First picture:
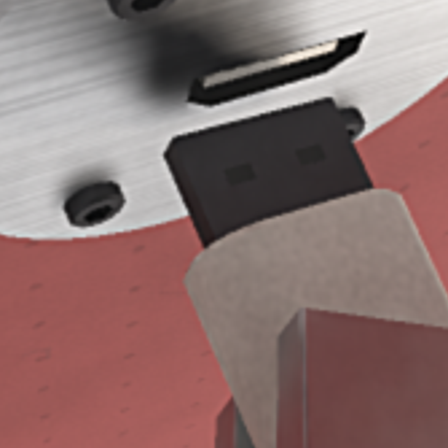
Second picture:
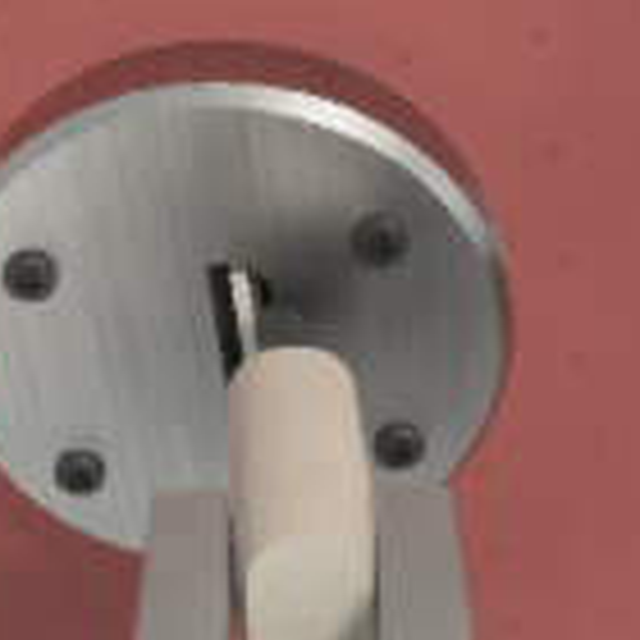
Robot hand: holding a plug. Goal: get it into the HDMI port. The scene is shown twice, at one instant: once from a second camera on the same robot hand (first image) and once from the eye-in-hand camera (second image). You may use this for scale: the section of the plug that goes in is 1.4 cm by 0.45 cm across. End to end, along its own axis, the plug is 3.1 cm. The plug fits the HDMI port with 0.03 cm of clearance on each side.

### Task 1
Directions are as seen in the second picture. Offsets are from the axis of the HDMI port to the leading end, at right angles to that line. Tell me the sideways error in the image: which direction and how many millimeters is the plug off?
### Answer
Right, 3.6 mm
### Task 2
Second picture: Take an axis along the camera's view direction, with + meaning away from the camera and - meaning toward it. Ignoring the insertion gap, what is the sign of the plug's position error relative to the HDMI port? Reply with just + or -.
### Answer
+
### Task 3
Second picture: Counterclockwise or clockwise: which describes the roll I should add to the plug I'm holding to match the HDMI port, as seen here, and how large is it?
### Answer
Counterclockwise, 6°.
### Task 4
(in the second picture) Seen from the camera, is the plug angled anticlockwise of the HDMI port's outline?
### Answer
No
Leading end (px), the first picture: (244, 128)
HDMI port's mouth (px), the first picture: (275, 72)
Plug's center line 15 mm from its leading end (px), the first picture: (323, 303)
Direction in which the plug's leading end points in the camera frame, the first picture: [-0.41, -0.90, 0.17]
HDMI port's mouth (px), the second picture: (246, 332)
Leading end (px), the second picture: (285, 372)
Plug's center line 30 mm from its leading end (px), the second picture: (309, 609)
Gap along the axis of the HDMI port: 2.2 mm
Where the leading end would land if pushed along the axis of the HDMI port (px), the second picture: (286, 357)
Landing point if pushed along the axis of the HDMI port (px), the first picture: (232, 103)
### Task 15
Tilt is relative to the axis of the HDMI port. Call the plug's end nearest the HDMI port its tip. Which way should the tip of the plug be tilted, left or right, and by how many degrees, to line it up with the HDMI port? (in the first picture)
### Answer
Left, 2 degrees
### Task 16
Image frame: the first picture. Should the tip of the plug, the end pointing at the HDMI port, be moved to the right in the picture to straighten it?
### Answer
No
